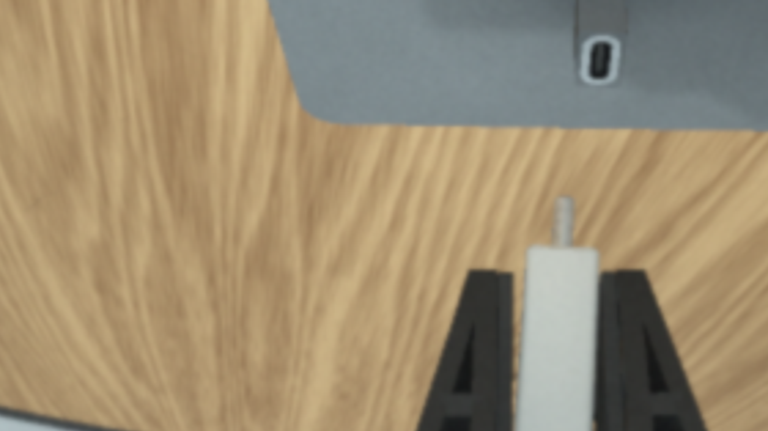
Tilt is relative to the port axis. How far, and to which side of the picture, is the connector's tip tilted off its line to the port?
2.8° to the right

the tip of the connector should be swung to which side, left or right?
left

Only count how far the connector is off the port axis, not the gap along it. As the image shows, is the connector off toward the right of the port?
No

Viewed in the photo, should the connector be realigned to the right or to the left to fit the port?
Right

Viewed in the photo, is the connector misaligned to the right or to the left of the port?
Left

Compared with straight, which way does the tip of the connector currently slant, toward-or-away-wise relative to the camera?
Toward the camera

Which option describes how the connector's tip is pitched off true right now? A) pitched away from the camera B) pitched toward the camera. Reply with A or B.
B

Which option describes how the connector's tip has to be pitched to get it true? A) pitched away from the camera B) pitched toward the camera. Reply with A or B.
A
